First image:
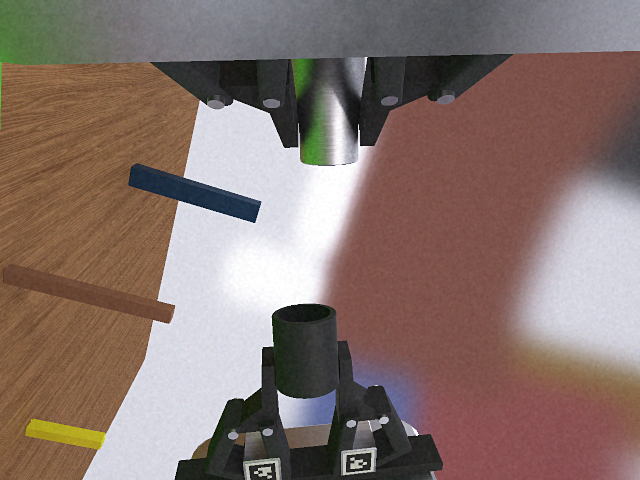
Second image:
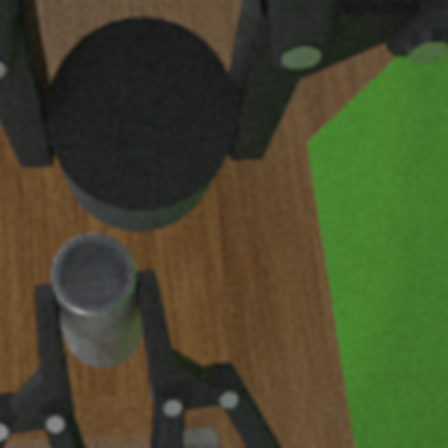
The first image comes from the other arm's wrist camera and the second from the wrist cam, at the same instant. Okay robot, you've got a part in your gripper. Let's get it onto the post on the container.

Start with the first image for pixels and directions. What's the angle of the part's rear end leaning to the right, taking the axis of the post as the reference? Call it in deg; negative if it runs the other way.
1
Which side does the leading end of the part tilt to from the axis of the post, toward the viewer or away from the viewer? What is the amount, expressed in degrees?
away, 12 degrees
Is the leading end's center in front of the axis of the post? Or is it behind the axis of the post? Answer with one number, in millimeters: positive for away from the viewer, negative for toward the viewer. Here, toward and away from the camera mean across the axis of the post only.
2.6
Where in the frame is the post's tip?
(329, 160)
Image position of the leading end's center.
(304, 312)
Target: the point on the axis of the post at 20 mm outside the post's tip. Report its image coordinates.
(329, 213)
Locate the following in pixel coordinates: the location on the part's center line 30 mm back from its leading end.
(307, 379)
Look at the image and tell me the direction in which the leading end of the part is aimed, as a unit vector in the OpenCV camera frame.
[-0.04, -0.99, -0.14]
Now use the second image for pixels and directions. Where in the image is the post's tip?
(93, 273)
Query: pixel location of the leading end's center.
(138, 154)
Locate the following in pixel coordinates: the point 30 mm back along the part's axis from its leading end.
(141, 116)
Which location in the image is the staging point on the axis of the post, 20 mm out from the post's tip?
(89, 249)
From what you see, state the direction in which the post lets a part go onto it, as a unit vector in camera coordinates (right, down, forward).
[0.03, 0.15, 0.99]
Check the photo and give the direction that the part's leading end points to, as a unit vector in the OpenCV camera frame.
[0.02, -0.07, 1.00]
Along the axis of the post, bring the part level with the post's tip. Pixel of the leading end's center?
(138, 257)
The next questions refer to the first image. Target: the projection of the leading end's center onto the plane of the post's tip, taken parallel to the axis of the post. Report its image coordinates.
(298, 160)
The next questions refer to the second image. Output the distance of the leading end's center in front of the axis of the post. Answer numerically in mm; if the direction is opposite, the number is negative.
-3.0
